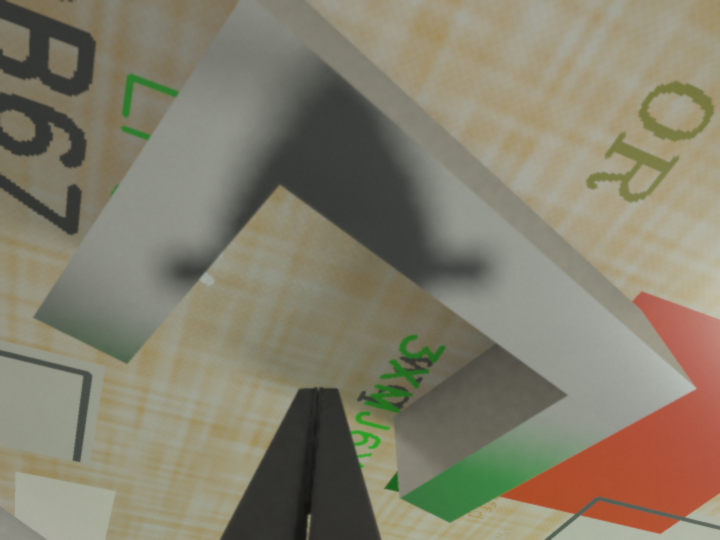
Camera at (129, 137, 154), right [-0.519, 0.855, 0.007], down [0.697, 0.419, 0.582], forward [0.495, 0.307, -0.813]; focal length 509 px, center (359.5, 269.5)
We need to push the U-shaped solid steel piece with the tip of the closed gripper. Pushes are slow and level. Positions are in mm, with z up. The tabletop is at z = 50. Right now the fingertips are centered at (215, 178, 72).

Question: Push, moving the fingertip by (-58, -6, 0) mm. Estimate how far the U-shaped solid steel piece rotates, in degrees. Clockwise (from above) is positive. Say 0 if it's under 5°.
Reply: 7

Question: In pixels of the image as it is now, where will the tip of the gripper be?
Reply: (448, 195)

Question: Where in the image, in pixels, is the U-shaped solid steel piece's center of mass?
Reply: (411, 288)
